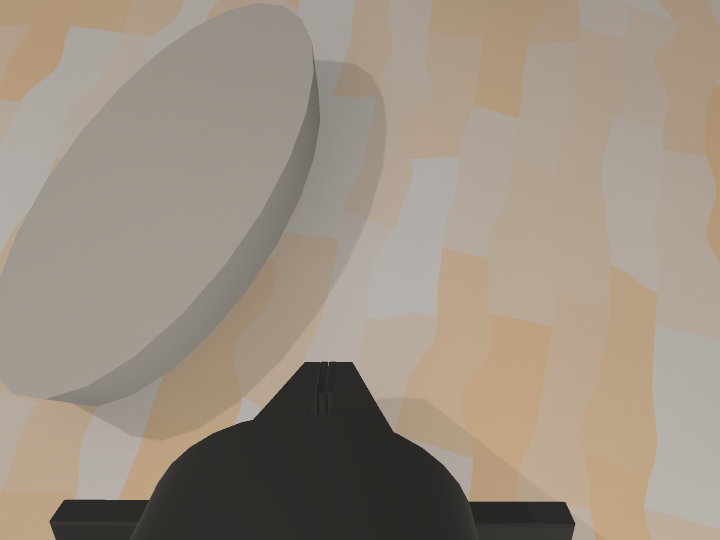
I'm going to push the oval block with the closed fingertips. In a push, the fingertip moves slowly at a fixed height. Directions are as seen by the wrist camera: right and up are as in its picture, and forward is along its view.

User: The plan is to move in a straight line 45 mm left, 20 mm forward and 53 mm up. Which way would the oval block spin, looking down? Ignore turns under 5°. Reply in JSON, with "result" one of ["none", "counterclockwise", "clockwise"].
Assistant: {"result": "none"}

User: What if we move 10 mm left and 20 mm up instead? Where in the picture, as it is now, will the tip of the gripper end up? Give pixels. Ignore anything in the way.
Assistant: (294, 313)

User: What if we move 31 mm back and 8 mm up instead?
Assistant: (320, 377)

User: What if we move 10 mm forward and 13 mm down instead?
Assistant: (331, 415)

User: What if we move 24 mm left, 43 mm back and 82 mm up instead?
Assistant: (198, 30)

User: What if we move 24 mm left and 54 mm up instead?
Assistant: (249, 199)
